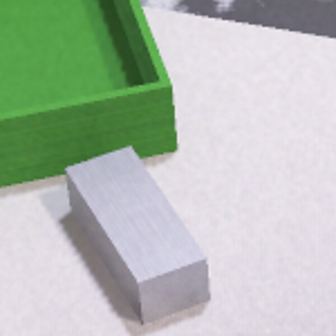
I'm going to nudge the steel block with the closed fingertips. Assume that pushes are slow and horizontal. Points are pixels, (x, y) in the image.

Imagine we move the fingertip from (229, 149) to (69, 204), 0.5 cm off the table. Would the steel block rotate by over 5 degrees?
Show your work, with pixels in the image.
In the image, it goes mostly left.
The center of mass is at (136, 233). Projected to the push's height, it's at (138, 245).
The push's line passes above the center of mass.
Pushing left, above the center of mass, turns it counterclockwise.
Answer: Yes
